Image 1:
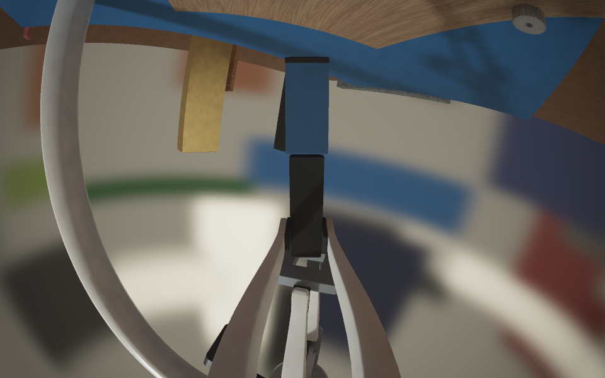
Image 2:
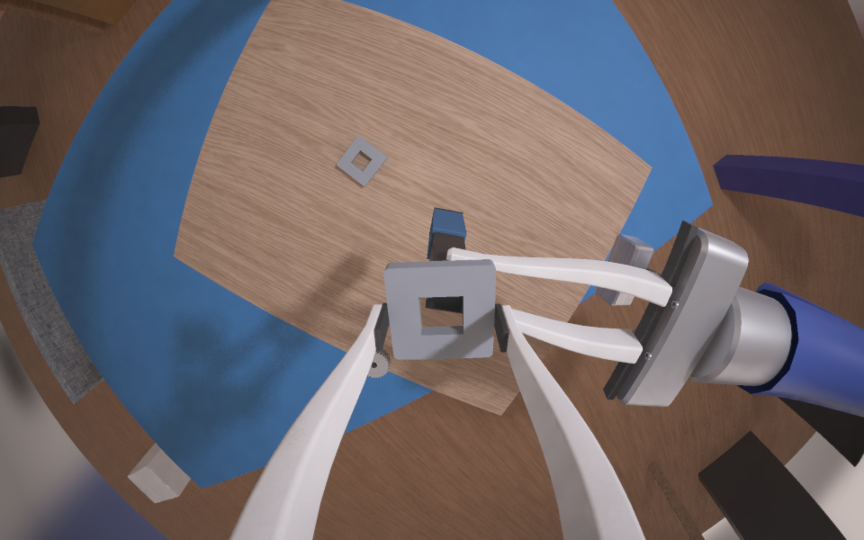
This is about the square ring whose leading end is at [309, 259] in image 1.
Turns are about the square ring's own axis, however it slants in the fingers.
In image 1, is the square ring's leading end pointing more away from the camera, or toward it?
toward
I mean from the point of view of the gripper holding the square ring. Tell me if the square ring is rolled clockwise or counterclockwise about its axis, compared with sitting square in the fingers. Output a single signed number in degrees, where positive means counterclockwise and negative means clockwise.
+2
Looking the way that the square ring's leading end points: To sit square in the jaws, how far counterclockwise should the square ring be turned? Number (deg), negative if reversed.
-2
